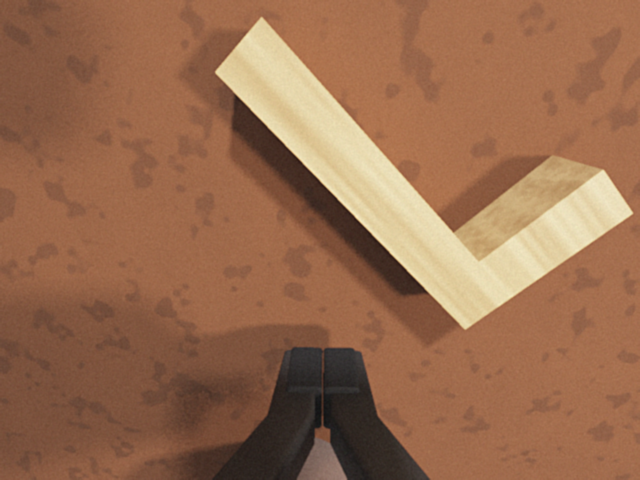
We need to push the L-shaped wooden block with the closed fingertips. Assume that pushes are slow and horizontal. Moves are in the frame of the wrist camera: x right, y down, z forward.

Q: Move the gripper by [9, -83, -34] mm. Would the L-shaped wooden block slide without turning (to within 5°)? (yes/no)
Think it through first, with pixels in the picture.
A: The push goes from [322, 366] to [366, 40].
In the picture, it goes mostly up.
The center of mass is at [418, 197]. Projected to the push's height, it's at [421, 201].
The push's line passes left of the center of mass.
Pushing up, left of the center of mass, turns it clockwise.
Answer: no
